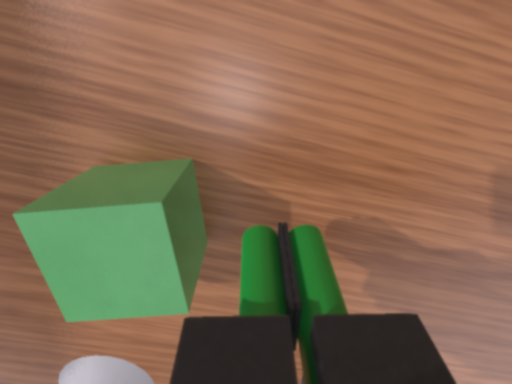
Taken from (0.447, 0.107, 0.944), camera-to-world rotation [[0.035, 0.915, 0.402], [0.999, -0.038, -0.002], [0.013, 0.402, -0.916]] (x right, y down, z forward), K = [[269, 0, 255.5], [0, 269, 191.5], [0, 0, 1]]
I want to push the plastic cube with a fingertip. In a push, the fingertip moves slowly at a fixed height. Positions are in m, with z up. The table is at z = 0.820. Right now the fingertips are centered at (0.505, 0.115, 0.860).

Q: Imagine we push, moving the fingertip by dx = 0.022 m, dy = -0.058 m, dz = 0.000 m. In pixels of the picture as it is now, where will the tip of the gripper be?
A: (137, 295)

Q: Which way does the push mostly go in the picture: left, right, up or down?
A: left

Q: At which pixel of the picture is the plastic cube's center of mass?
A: (135, 231)

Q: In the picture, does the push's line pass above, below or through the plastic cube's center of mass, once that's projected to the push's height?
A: Below it

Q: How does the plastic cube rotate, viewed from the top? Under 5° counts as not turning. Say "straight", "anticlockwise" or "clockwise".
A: clockwise

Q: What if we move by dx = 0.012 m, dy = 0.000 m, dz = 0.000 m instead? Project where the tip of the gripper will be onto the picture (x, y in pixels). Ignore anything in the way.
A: (280, 270)

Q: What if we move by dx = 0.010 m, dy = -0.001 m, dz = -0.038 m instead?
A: (271, 216)

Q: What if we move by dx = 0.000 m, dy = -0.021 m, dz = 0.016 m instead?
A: (218, 276)

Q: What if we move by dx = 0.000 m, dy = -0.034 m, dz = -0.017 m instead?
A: (196, 224)

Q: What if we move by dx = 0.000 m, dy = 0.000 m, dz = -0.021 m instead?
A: (276, 216)

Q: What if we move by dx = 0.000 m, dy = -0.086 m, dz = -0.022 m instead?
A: (82, 222)

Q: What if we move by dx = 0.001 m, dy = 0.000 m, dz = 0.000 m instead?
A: (281, 245)
